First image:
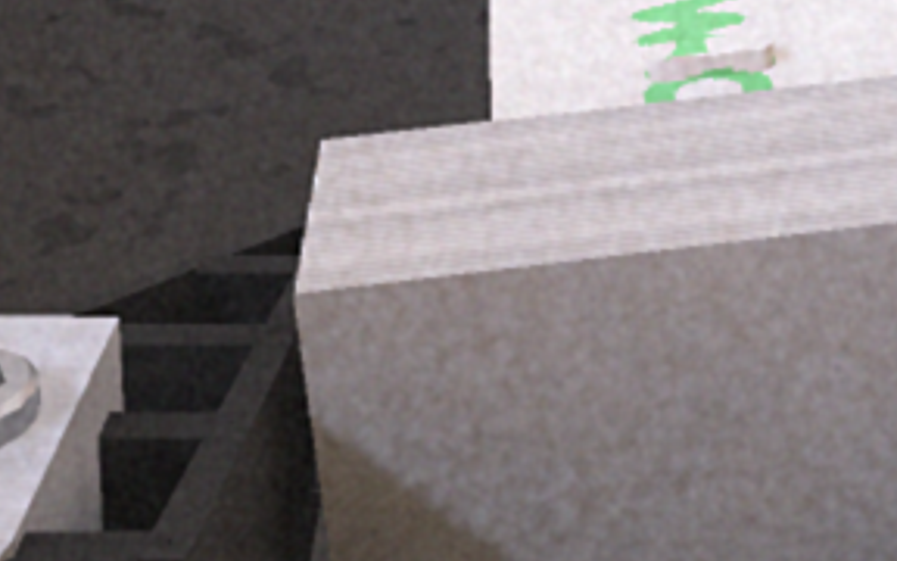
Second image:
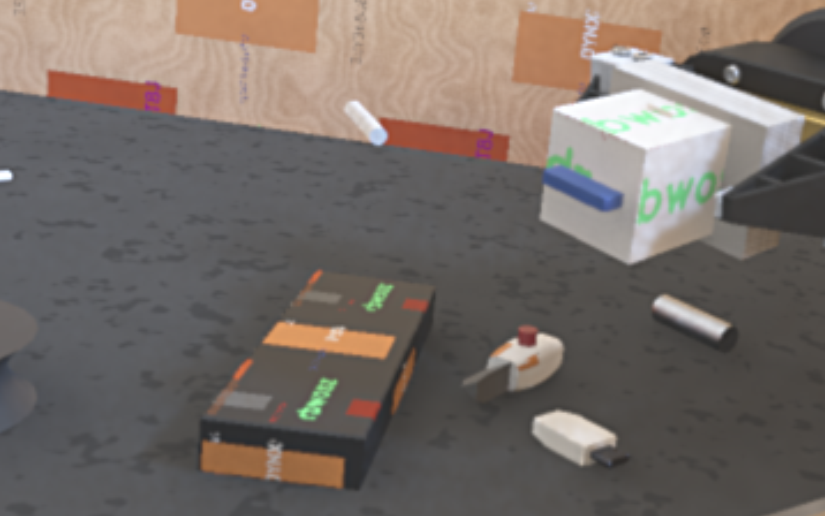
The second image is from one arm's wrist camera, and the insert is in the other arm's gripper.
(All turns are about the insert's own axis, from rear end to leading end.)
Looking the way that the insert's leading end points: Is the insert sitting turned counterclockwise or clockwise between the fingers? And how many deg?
Counterclockwise, 5°
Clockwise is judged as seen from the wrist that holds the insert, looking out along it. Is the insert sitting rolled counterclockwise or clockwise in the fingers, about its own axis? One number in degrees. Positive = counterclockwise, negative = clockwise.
5
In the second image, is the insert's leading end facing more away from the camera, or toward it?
Toward
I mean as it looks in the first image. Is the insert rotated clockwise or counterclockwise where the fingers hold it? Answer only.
Counterclockwise
